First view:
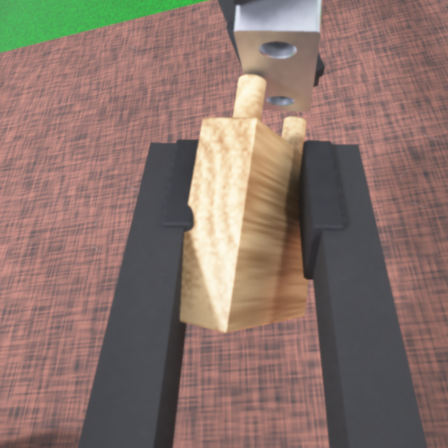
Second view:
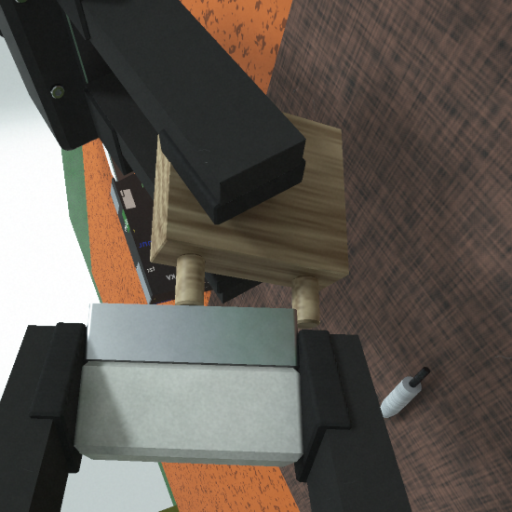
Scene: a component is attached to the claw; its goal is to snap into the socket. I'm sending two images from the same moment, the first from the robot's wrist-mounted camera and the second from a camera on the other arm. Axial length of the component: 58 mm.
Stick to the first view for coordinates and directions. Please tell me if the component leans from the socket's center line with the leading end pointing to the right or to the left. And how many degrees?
right, 4°

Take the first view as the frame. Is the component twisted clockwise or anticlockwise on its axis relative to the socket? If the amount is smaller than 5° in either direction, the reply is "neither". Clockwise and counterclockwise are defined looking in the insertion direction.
anticlockwise

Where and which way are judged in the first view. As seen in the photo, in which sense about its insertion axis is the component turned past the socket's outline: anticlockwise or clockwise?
anticlockwise

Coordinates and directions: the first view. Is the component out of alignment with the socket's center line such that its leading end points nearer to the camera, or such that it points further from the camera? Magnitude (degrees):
nearer, 1°

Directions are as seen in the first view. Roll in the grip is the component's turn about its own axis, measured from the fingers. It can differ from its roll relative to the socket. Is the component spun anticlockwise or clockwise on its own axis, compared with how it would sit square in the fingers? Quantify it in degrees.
anticlockwise, 25°

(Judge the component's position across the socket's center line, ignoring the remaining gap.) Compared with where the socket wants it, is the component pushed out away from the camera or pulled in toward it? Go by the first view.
Pushed out

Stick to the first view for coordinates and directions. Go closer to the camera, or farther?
Closer.
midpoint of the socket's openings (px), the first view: (279, 79)
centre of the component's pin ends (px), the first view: (276, 101)
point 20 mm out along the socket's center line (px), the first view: (274, 158)
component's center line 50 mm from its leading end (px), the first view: (251, 286)
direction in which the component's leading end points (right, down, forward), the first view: [0.15, -0.96, 0.22]
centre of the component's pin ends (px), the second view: (249, 316)
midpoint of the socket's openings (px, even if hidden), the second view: (191, 318)
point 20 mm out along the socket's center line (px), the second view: (193, 248)
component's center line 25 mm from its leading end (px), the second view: (250, 226)
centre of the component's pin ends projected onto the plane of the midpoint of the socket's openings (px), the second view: (249, 319)
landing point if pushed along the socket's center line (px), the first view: (276, 99)

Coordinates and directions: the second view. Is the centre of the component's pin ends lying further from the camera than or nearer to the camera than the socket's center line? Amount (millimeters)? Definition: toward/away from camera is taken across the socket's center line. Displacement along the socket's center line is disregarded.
nearer, 0.1 mm

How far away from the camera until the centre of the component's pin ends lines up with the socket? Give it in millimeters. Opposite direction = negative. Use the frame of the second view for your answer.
+0.1
